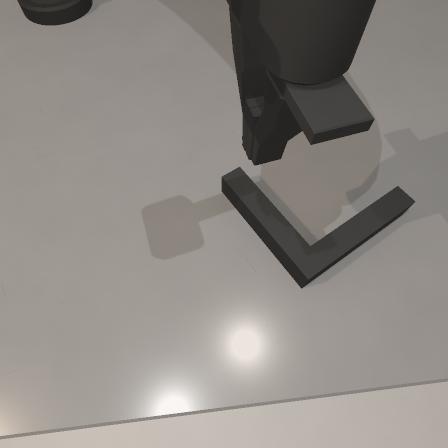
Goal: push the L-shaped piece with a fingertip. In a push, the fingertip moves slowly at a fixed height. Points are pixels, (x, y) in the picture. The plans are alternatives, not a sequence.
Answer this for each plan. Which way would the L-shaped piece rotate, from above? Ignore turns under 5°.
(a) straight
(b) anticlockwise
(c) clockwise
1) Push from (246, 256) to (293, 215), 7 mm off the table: c
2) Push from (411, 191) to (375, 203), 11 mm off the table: a
